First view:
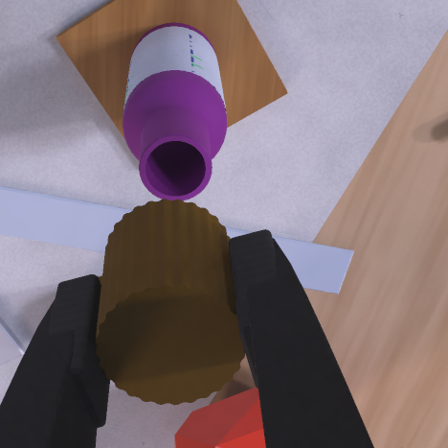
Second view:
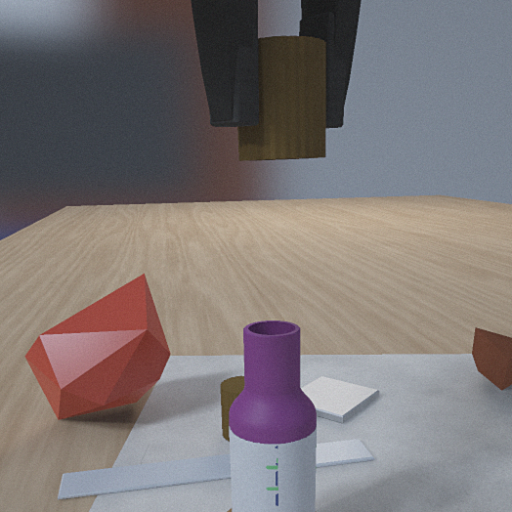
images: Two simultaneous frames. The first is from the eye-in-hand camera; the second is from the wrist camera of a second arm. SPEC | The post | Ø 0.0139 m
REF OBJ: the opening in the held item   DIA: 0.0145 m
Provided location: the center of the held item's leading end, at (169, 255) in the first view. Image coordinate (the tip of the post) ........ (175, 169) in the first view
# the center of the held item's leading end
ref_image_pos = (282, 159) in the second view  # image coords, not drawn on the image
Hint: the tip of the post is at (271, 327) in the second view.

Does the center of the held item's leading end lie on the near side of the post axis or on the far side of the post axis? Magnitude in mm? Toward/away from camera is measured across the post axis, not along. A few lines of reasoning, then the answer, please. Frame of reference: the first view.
The first view: leading end at (169, 255), post at (175, 169)
The second view: leading end at (282, 159), post at (271, 327)
Let g be the gap along the axis, d the offset away from the first view's camera, and s the offset to the right in the first view
s ≈ -1.2 mm
In the first view it looks 12.5 mm out along the axis: 0.41 g + 0.91 d + 0.01 s = 12.5
In the second view it looks 36.2 mm out along the axis: 0.96 g + 0.26 d - 0.12 s = 36.2
Solving: g = 38.5 mm, d = -3.6 mm
Final answer: Near side, 3.6 mm
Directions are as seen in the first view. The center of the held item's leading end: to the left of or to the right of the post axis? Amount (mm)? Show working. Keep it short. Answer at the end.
Leading end at (169, 255), post at (175, 169)
Gap along the axis ≈ 38.6 mm
Pushed straight on, it lands at (169, 151)
Its miss has a component of 6.3 px left
Scale that way ≈ 5.32 px/mm
Offset = 6.3 / 5.32 = 1.2 mm
Final answer: Left, 1.2 mm
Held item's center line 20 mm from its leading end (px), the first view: (170, 339)
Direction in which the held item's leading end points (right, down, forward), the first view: [-0.01, -0.53, 0.85]
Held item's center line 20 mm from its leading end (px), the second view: (280, 55)
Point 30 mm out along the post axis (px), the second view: (270, 199)
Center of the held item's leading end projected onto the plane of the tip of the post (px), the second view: (282, 331)
